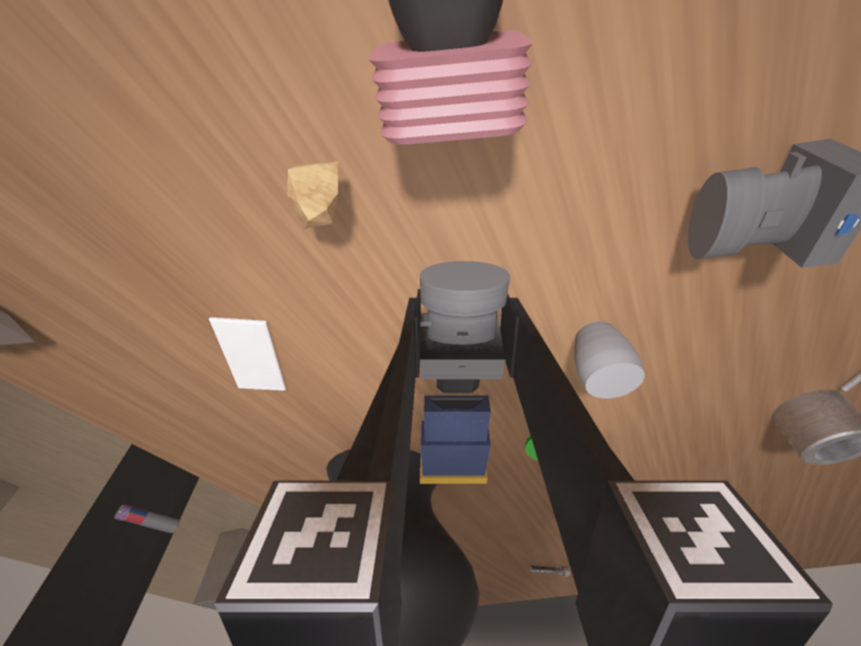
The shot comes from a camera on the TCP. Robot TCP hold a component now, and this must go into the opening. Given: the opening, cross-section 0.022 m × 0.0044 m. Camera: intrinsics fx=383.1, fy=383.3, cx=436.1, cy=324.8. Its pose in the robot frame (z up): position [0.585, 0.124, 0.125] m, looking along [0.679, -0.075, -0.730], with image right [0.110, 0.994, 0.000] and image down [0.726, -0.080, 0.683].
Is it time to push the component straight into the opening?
Yes. It's lined up and straight, so push it straight in.

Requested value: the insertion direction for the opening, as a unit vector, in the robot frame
[0.99, -0.11, 0.00]

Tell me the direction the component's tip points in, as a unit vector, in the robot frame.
[0.99, -0.11, 0.00]

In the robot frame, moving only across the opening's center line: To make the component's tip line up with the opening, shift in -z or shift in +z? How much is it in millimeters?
0.0 mm
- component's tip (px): (457, 390)
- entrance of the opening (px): (456, 403)
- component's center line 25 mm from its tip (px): (460, 350)
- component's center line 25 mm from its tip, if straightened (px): (460, 350)
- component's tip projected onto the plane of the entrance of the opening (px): (456, 403)
